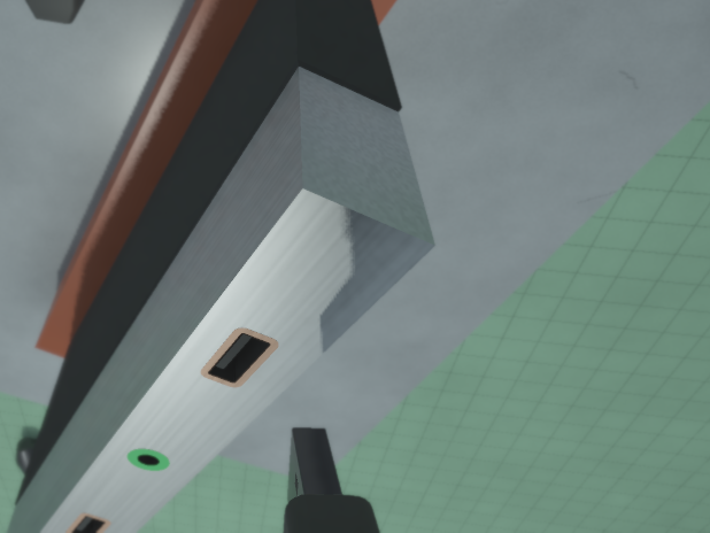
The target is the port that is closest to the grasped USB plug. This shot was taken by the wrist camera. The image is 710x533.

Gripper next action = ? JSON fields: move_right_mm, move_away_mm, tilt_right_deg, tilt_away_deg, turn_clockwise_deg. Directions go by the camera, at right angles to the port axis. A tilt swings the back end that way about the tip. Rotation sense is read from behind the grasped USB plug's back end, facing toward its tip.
{"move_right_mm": -9.8, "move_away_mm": -3.5, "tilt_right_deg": -7, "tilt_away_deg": 18, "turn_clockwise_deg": 24}
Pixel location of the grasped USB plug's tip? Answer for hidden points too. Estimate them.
[305, 462]
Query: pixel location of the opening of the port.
[238, 358]
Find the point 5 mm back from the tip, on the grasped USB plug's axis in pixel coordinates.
[312, 496]
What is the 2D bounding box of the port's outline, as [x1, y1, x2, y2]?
[206, 331, 271, 383]
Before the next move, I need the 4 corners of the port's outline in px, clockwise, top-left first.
[242, 331], [271, 343], [234, 383], [206, 373]
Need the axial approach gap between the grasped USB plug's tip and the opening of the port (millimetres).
12 mm
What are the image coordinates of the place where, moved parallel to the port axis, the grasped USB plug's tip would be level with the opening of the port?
[303, 377]
